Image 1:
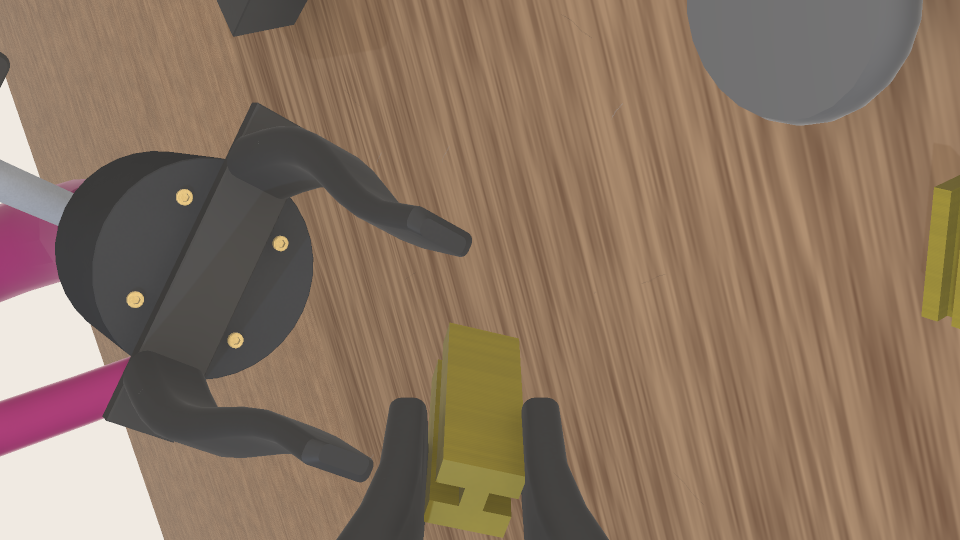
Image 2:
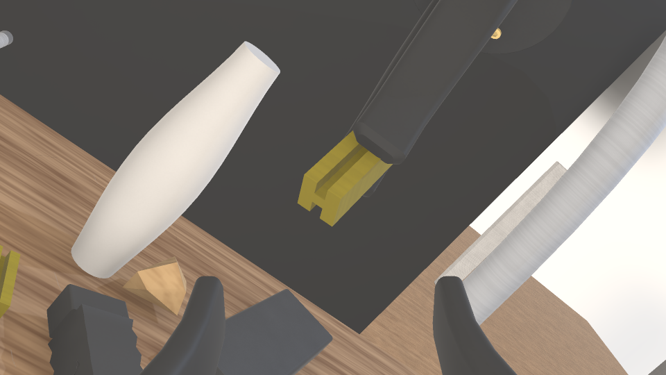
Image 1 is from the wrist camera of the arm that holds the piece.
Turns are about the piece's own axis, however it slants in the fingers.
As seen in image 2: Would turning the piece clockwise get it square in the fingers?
yes

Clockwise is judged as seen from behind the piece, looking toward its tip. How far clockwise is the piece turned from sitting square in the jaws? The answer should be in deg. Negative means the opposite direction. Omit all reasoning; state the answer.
16
